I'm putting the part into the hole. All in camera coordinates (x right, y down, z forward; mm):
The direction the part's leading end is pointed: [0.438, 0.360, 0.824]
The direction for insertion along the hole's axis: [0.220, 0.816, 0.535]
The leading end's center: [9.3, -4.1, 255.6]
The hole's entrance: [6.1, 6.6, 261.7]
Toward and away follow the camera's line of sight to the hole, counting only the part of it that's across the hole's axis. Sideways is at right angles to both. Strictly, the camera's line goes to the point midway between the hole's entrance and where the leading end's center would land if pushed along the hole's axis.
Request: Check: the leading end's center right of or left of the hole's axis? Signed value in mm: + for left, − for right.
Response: -5.9
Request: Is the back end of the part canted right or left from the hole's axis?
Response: left
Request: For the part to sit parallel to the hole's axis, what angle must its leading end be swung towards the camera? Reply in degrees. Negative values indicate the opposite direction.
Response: 29
